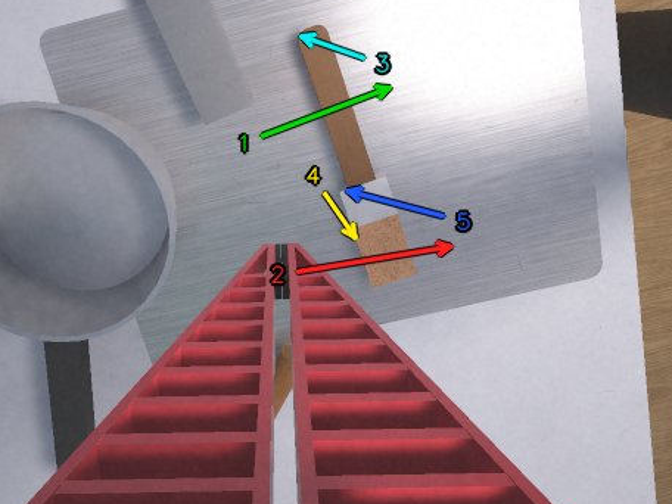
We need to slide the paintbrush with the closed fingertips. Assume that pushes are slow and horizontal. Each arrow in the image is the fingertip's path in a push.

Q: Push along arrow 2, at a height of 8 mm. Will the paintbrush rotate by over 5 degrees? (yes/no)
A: yes
